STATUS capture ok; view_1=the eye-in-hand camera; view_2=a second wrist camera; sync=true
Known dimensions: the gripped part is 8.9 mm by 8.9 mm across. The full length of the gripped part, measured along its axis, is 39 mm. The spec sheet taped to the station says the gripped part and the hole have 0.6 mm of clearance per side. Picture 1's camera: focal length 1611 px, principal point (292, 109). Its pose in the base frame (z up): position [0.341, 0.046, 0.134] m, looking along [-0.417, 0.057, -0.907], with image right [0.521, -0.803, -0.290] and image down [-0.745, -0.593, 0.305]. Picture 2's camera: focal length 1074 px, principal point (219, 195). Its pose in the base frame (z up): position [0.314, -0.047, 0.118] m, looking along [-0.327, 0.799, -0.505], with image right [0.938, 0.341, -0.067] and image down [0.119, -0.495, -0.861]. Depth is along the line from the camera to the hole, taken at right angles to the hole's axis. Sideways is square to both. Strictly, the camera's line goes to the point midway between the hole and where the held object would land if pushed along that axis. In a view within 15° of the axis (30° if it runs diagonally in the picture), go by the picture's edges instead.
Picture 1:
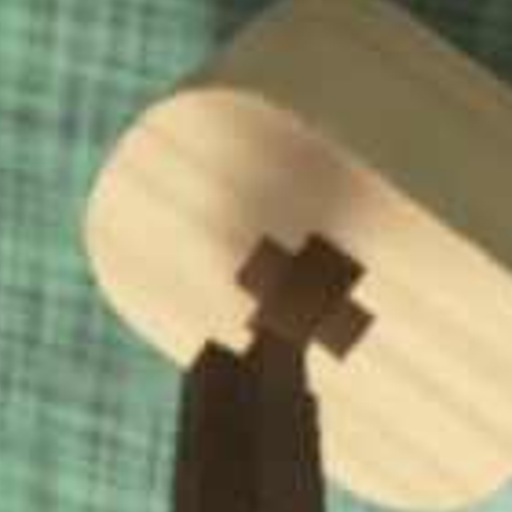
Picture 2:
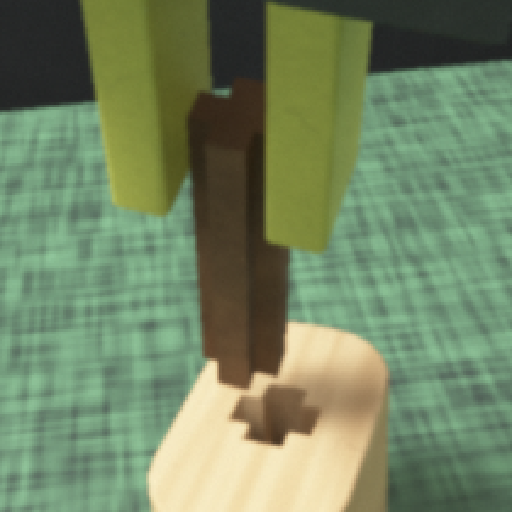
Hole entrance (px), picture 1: (303, 298)
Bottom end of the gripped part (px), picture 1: (250, 385)
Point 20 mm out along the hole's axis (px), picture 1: (212, 431)
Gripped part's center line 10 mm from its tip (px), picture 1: (249, 465)
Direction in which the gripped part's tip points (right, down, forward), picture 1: [-0.02, -0.35, 0.94]
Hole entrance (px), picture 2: (275, 413)
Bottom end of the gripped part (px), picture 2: (244, 355)
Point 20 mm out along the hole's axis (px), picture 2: (268, 275)
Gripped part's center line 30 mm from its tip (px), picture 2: (241, 180)
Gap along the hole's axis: 8.5 mm
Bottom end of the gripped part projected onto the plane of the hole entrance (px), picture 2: (248, 411)
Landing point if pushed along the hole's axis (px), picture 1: (286, 332)

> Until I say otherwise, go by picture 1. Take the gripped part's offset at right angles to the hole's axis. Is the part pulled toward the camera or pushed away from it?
pushed

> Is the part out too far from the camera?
Yes

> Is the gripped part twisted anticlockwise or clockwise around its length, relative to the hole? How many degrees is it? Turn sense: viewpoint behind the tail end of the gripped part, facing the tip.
Anticlockwise, 0.9°

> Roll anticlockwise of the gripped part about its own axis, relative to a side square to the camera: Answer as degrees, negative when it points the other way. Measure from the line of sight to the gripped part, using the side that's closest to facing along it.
-30.8

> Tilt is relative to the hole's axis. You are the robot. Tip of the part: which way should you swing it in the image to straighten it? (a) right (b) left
a
